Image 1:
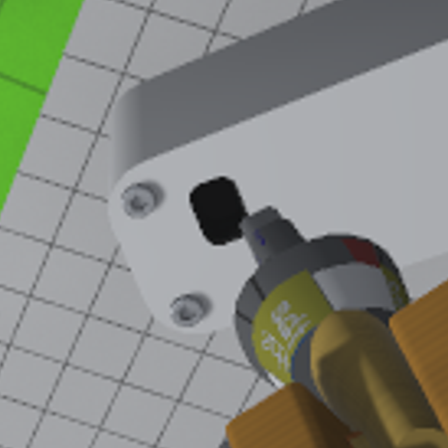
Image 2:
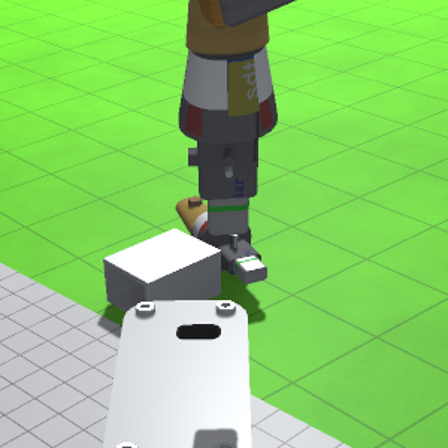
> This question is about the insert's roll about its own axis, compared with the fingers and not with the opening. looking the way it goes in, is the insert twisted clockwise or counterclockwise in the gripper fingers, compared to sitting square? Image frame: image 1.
clockwise
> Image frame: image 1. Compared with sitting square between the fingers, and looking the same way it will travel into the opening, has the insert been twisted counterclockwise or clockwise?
clockwise
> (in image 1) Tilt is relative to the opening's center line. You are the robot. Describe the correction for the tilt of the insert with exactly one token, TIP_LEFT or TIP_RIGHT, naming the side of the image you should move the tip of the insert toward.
TIP_RIGHT
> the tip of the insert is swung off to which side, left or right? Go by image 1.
left
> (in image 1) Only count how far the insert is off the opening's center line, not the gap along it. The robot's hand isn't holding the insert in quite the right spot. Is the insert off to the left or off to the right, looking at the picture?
It's off to the right.
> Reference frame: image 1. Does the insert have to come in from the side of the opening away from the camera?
No
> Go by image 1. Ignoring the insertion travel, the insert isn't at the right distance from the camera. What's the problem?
It's too close to the camera.
